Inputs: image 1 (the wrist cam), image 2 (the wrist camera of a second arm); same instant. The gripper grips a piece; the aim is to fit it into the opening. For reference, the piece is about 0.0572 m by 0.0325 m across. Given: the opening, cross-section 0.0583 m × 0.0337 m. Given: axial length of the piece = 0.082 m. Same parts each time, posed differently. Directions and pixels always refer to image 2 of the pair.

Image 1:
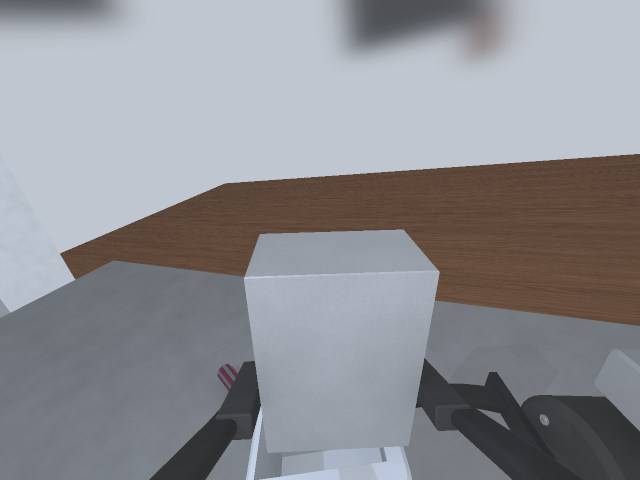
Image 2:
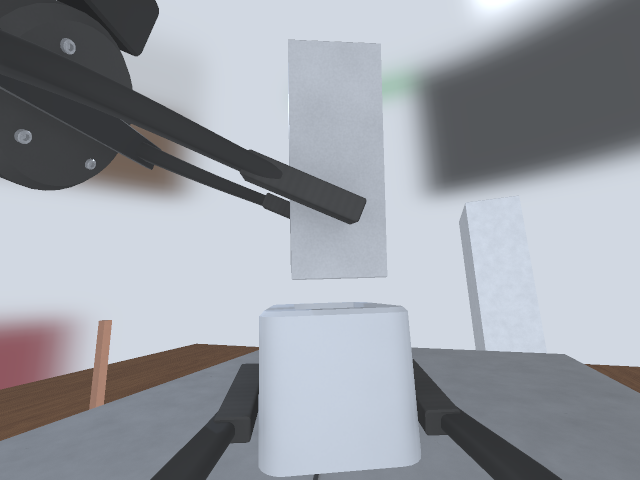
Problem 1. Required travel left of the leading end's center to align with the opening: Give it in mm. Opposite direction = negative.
-0.4
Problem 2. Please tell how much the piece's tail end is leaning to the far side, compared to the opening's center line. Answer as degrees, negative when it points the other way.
-9.3
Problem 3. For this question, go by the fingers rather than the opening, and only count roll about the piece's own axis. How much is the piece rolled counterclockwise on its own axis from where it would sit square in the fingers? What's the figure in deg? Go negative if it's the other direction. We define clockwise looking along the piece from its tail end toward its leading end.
0.2
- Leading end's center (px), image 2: (328, 271)

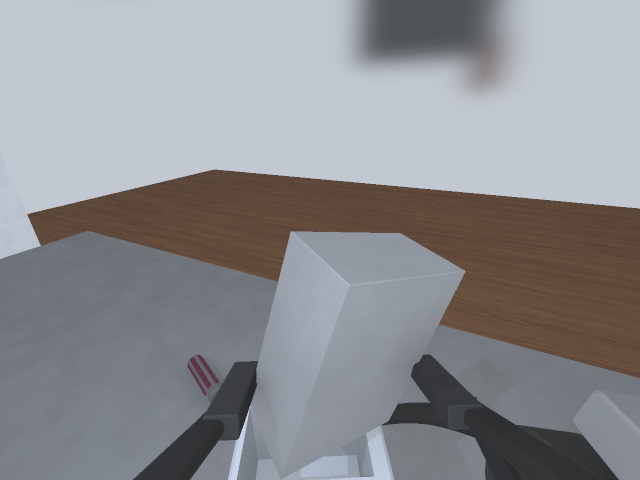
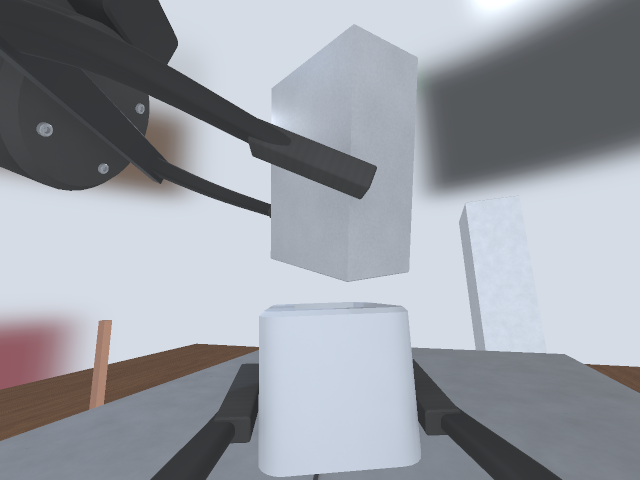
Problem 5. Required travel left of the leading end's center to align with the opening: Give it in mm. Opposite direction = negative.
1.4
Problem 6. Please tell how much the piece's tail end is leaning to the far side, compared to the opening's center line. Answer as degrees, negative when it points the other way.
-15.5
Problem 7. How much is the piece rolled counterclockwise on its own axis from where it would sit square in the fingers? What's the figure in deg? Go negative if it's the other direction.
30.3
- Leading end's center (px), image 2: (332, 264)
